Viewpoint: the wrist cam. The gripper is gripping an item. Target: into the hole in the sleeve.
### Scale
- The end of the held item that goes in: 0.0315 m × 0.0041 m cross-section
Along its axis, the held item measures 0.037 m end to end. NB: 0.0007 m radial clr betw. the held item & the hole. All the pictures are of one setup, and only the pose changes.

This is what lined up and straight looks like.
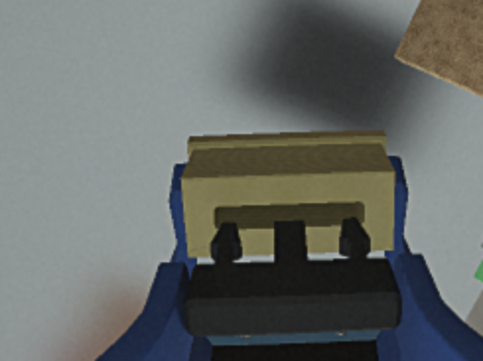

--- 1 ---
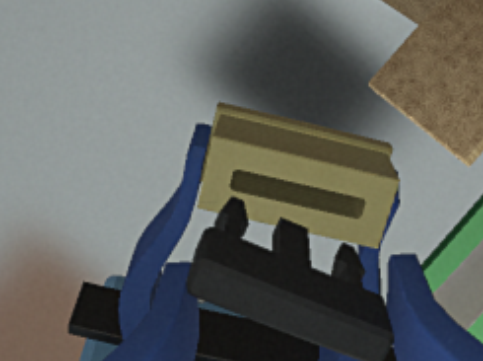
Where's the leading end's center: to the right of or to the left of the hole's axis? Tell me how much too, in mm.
left, 2 mm
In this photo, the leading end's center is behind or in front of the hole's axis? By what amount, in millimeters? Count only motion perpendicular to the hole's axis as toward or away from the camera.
in front, 1 mm
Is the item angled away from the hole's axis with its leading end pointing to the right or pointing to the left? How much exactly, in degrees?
0 degrees
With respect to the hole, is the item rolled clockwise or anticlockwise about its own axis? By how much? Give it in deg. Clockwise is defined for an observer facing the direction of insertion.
clockwise, 11 degrees
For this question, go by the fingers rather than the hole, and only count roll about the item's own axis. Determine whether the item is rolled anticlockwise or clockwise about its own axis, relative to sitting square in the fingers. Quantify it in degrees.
clockwise, 26 degrees

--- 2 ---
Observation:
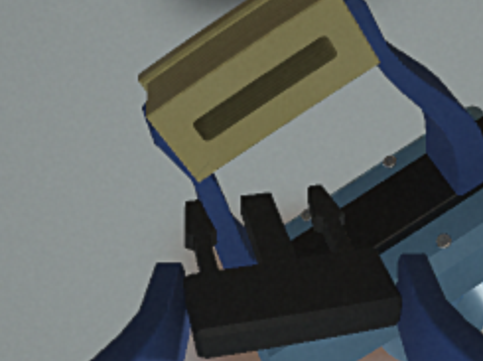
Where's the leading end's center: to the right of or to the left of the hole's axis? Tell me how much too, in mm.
left, 10 mm
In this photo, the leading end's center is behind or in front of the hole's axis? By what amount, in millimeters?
behind, 18 mm
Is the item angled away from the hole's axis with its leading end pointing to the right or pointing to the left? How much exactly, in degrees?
left, 2 degrees
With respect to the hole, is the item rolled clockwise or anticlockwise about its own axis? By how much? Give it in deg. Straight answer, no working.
clockwise, 32 degrees
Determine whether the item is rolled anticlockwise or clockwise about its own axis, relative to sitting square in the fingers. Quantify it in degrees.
clockwise, 4 degrees

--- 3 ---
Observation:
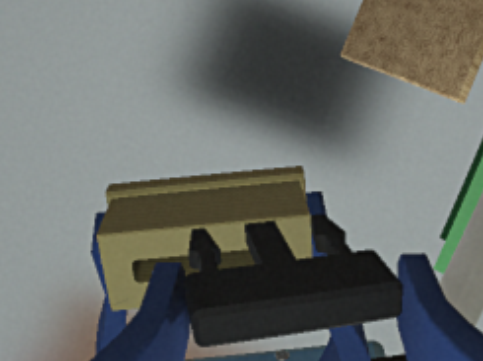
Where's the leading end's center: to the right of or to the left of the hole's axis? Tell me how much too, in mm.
right, 11 mm
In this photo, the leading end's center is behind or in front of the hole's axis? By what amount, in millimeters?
in front, 9 mm
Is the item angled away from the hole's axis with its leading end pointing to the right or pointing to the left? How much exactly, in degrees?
left, 8 degrees
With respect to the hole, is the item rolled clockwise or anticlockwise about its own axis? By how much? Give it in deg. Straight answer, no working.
clockwise, 2 degrees
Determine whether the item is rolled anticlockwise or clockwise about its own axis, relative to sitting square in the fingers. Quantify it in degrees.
0 degrees

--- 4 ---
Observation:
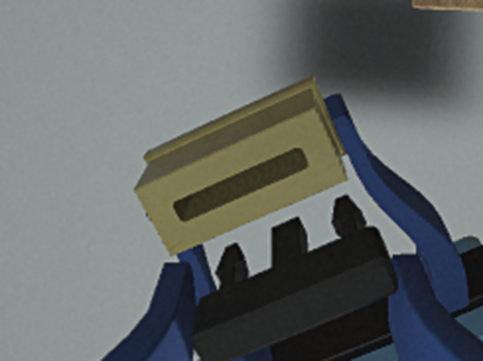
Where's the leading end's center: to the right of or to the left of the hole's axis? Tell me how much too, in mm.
right, 11 mm
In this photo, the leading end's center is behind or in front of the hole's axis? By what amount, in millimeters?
behind, 3 mm
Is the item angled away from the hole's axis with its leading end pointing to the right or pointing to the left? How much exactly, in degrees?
0 degrees
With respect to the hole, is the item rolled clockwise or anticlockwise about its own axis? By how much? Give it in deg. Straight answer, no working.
0 degrees
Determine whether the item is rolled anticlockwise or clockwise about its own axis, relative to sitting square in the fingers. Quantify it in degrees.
anticlockwise, 23 degrees

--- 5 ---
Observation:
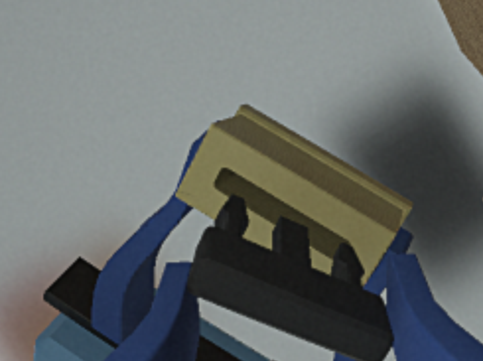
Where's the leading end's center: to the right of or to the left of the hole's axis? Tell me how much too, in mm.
right, 3 mm
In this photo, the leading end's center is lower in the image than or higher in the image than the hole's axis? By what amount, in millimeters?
lower, 2 mm
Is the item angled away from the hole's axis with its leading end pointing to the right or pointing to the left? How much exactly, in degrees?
left, 13 degrees
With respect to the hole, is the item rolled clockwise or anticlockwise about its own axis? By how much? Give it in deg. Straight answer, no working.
anticlockwise, 2 degrees
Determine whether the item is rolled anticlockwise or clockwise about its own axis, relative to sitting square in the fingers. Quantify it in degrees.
clockwise, 27 degrees

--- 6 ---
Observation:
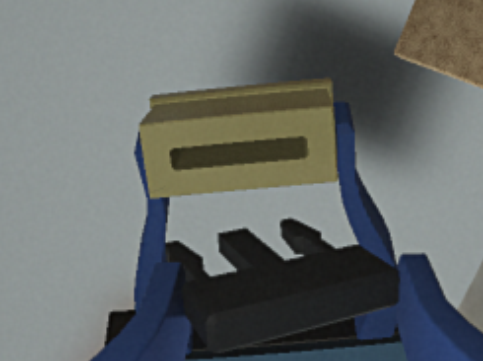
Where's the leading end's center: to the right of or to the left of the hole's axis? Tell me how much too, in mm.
right, 2 mm
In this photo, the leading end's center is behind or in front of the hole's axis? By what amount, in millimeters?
behind, 10 mm
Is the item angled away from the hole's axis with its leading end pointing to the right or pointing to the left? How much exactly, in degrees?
left, 23 degrees
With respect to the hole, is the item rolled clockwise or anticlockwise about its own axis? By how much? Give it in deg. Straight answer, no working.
clockwise, 3 degrees
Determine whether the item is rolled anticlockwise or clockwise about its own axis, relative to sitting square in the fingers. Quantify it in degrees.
0 degrees
